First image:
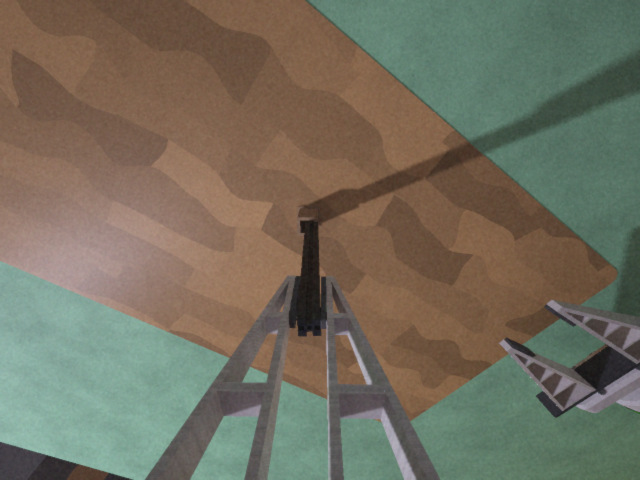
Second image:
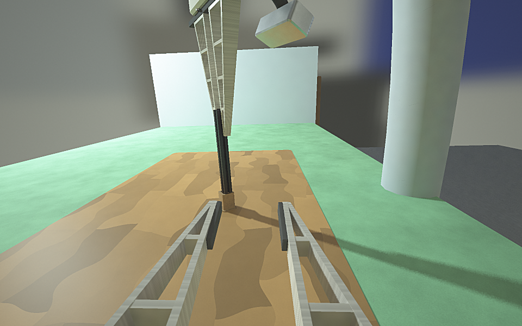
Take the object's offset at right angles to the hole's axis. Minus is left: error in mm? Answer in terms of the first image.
4 mm

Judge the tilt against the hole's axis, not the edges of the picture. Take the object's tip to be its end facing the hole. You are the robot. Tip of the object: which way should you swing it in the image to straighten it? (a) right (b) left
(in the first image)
a
